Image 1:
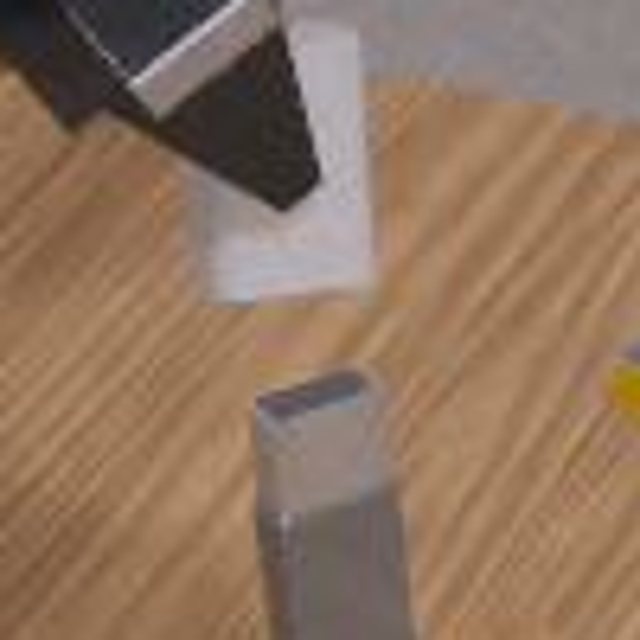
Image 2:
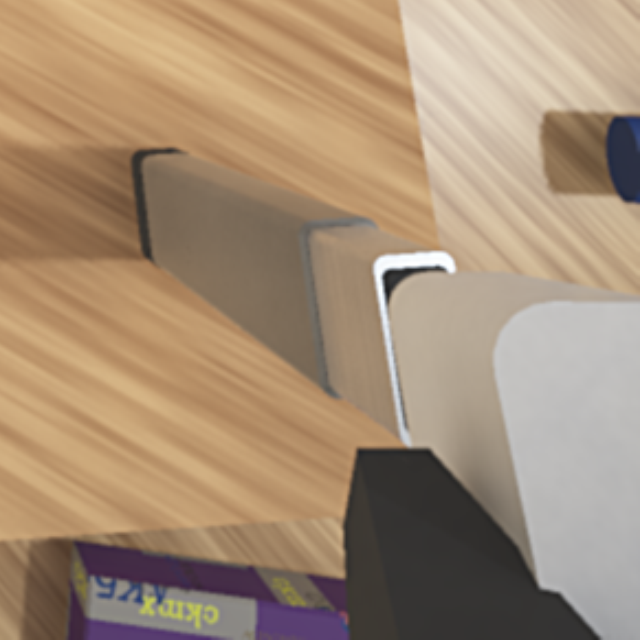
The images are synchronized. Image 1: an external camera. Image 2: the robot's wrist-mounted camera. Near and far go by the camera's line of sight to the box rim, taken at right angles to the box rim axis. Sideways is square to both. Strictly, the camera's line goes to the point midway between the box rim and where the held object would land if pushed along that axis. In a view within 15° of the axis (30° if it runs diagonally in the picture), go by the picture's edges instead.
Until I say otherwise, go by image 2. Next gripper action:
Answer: Tilt the held box lid's rear end 18.8° farther from the camera, pivoting on its leading end. Shift the held box lid 2.6 mm up in the image and 2.1 mm farther from the camera. Then guide it straight on.

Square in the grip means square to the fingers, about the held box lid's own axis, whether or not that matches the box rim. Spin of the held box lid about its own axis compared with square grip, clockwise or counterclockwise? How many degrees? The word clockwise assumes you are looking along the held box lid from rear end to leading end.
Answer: 0.9° counterclockwise
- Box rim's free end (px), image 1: [313, 394]
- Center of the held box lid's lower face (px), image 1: [283, 285]
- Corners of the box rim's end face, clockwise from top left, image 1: [241, 401], [358, 361], [385, 388], [268, 428]
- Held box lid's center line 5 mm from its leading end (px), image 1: [280, 247]
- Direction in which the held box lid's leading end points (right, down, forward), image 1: [-0.01, 0.93, 0.37]
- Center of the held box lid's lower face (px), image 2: [496, 423]
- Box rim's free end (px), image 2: [427, 348]
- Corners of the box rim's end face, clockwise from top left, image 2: [372, 257], [451, 252], [483, 442], [402, 448]
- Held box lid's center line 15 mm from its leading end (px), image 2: [559, 465]
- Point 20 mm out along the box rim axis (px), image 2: [572, 428]
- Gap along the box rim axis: 15.6 mm
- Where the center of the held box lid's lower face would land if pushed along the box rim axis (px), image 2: [395, 362]
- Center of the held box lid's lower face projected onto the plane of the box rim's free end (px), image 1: [295, 385]
